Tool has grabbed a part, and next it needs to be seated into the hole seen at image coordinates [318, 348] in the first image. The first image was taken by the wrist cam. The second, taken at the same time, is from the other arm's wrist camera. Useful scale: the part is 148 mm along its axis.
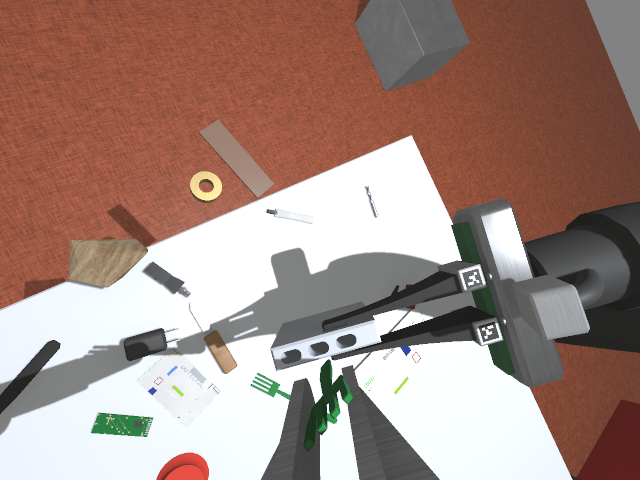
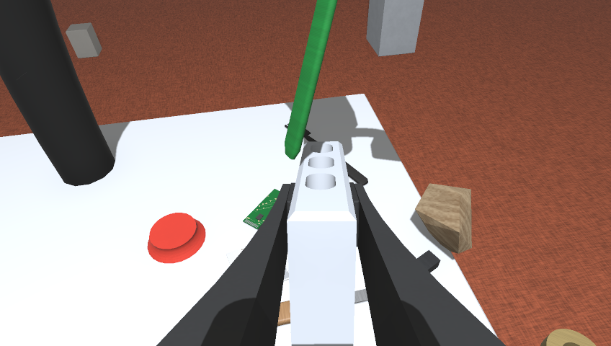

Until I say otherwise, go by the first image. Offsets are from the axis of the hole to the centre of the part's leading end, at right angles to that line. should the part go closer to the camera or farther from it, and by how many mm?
closer to the camera, 10 mm
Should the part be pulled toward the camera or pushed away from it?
pulled
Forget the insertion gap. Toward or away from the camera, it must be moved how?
Toward the camera
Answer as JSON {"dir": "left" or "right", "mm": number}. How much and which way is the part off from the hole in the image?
{"dir": "right", "mm": 5}
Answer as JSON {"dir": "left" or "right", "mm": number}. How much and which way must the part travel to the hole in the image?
{"dir": "left", "mm": 5}
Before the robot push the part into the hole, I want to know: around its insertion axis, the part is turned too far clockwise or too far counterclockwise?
Too far counterclockwise
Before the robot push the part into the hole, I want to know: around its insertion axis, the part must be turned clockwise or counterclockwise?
Clockwise
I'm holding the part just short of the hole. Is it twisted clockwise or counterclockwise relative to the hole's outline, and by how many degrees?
Counterclockwise, 31 degrees.
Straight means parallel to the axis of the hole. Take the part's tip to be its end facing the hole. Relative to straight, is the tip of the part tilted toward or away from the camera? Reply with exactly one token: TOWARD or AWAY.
AWAY
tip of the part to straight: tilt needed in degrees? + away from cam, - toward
-15°
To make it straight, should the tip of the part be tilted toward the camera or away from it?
The tip should be tilted 15° toward the camera.
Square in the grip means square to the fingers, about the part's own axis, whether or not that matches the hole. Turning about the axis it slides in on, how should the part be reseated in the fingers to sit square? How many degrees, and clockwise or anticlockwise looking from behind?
32 degrees clockwise
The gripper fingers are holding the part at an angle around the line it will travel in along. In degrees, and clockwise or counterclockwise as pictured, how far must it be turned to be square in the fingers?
32 degrees, clockwise
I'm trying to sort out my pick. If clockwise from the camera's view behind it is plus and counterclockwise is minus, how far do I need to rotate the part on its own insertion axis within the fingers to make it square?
32°
